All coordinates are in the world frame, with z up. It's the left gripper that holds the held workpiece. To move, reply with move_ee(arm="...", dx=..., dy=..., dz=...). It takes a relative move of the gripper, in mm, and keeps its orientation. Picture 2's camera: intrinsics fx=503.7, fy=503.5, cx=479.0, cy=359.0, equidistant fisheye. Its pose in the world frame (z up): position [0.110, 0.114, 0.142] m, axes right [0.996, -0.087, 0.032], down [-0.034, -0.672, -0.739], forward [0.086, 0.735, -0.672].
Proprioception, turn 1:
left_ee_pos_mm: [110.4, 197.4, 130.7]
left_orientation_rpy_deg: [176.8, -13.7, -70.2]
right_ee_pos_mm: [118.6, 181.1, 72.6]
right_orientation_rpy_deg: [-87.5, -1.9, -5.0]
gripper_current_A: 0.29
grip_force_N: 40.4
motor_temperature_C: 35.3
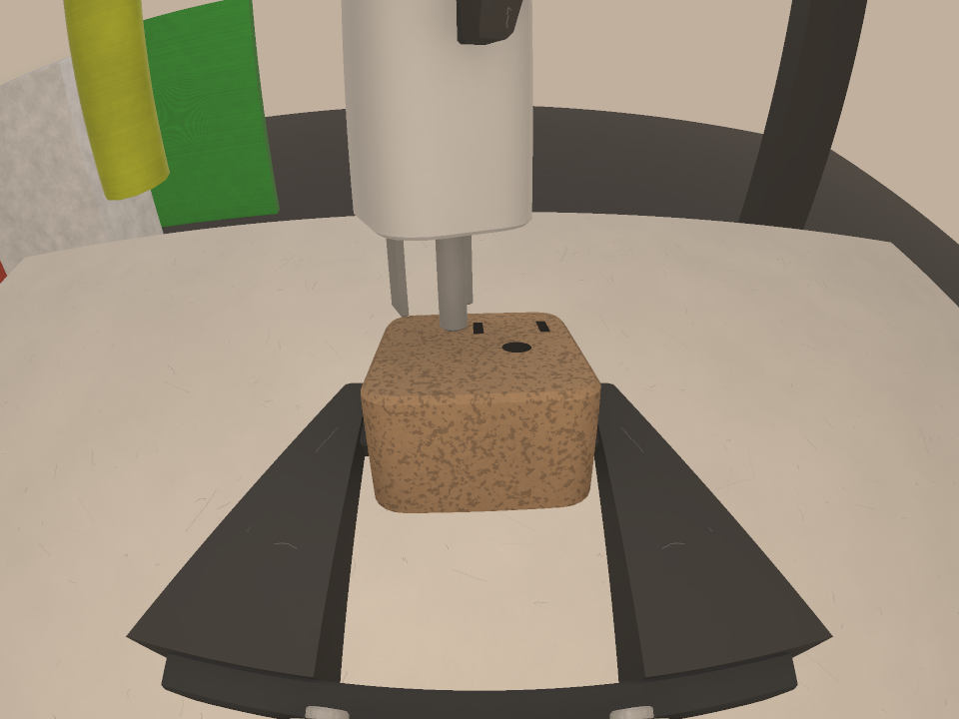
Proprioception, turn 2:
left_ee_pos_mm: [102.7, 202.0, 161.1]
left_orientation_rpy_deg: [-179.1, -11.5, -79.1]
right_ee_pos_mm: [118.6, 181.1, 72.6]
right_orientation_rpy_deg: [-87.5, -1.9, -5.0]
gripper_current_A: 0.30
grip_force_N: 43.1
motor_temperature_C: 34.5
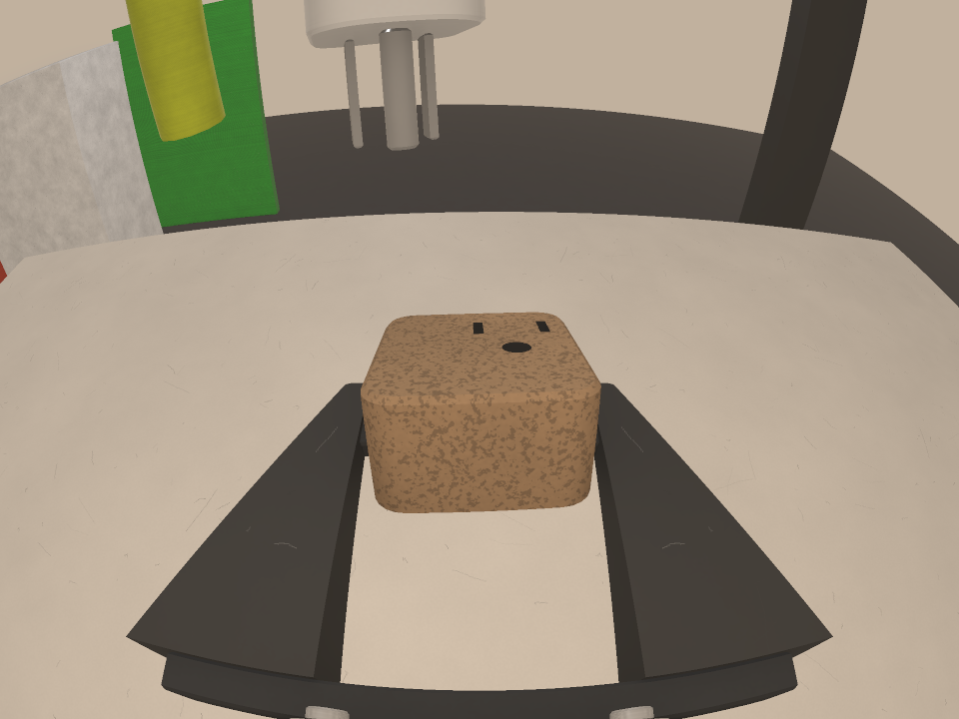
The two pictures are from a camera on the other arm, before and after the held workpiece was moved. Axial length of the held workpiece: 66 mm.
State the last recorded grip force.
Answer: 43.1 N

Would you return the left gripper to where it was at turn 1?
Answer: move_ee(arm="left", dx=7.7, dy=-4.6, dz=-30.4)
